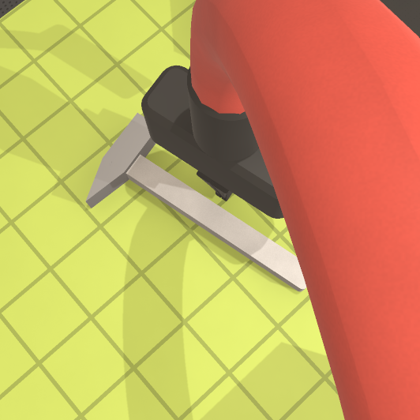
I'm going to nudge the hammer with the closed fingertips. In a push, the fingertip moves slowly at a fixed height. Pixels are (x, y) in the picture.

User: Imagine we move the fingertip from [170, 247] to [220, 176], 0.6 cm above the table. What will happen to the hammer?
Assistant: It slides, and turns counterclockwise by about 40° (seen from above).

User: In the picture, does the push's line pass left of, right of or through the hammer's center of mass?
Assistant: Right of it
